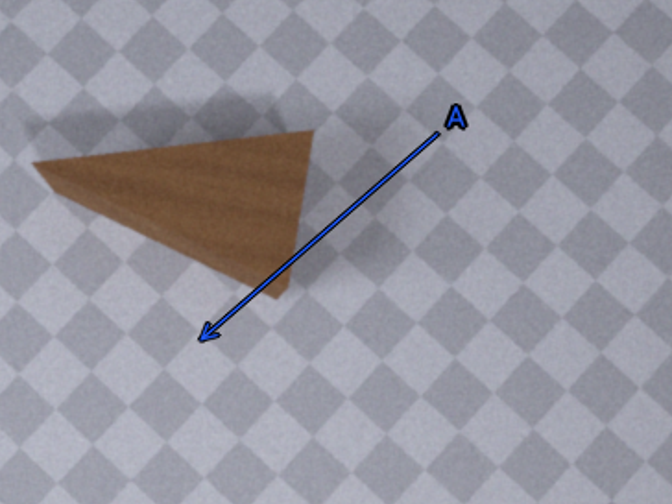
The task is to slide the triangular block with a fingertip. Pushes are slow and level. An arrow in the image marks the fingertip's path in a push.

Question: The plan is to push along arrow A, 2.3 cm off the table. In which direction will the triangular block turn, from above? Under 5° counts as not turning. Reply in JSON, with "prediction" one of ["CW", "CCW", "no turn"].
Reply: {"prediction": "CW"}
